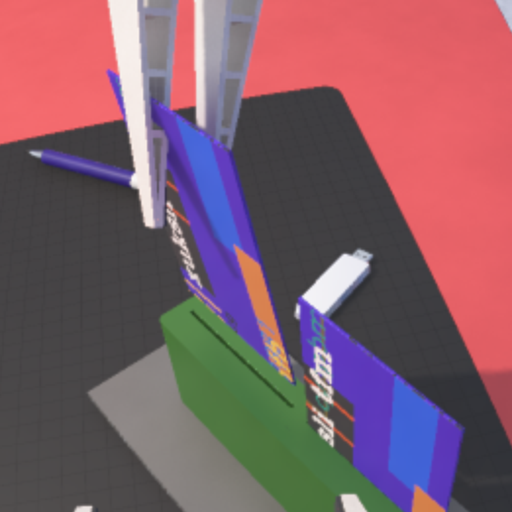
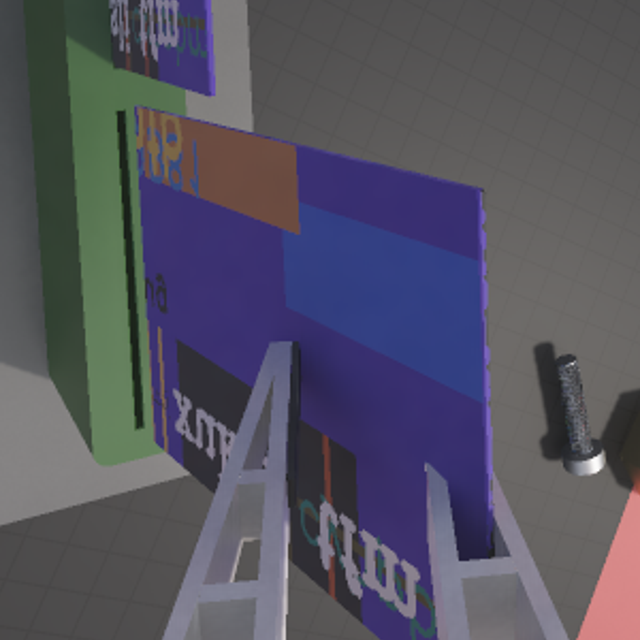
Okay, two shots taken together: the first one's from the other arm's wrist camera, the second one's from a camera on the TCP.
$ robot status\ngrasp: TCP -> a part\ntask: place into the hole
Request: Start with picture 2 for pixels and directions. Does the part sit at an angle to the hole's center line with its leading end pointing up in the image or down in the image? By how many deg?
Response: 0 degrees
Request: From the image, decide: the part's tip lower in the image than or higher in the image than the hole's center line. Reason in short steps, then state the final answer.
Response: Leading end at (146, 275), hole at (130, 271)
Gap along the axis ≈ 12.0 mm
Pushed straight in, it lands at (128, 258)
Its miss has a component of 13.6 px up in the image
Scale that way ≈ 5.88 px/mm
Offset = 13.6 / 5.88 = 2.3 mm
So: Higher
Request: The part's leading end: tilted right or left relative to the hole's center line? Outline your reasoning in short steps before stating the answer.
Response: Leading end at (146, 275)
50 mm back along its center line: (302, 364)
If it were straight, that would be at (252, 376)
The difference has a component of 53.0 px right
At about 8.13 px/mm, that's 53.0 / 8.13 = 6.5 mm
Its rear end leans asin(6.5 / 50) = 7° that way, so its leading end points left
So: Left
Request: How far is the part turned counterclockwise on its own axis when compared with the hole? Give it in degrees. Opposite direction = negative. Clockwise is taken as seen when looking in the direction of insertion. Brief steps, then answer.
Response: Across its leading end, its midline runs from (137, 114) to (155, 432)
Matched to the hole, that would run from (137, 114) to (155, 432)
So it's rolled about 0°
So: 0
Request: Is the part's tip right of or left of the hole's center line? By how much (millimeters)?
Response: Left, 0.2 mm
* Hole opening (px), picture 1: (238, 355)
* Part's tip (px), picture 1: (239, 334)
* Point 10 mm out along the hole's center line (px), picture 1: (235, 334)
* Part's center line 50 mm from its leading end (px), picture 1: (198, 216)
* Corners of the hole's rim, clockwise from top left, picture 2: (117, 117), (125, 116), (143, 421), (135, 423)
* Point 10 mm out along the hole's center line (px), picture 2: (145, 286)
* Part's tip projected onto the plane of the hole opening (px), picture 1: (243, 359)
